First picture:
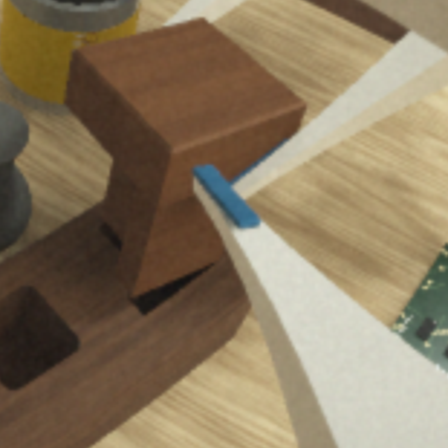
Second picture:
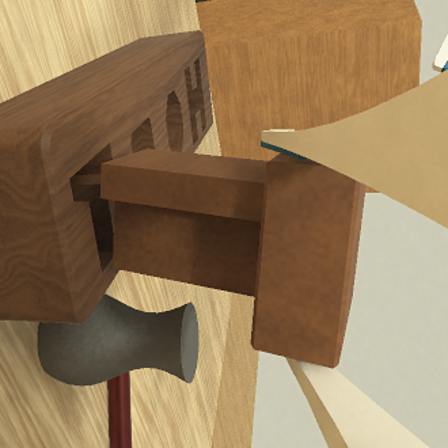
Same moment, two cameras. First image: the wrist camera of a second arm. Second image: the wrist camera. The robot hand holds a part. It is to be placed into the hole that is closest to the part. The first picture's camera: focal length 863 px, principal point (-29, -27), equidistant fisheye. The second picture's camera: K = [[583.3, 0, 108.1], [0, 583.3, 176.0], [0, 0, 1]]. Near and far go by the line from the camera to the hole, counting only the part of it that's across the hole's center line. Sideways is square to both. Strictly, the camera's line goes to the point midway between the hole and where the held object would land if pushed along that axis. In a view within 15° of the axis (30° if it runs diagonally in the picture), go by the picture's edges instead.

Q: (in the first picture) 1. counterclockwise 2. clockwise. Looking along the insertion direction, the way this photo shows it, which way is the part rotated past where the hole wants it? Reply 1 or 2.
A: 2

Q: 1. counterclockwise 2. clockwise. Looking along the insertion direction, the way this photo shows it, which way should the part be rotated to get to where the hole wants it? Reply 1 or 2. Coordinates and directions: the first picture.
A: 1

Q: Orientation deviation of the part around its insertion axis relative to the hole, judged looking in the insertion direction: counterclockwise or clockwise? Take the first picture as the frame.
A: clockwise

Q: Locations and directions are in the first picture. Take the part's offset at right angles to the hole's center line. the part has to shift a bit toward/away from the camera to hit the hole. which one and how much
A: away, 1.7 mm

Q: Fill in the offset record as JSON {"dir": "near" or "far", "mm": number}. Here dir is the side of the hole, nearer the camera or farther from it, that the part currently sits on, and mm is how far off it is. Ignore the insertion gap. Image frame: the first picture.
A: {"dir": "near", "mm": 1.7}

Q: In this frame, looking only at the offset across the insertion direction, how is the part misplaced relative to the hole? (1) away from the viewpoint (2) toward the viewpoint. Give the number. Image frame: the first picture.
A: 2

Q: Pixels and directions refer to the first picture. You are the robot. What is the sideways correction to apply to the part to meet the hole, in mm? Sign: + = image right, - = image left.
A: +1.3 mm

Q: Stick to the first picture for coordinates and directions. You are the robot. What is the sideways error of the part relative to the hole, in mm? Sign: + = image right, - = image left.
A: -1.3 mm

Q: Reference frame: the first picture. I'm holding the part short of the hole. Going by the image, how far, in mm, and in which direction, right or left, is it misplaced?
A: 1.3 mm, left

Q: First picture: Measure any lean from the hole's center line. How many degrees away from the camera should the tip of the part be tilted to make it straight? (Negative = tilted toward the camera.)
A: 10°
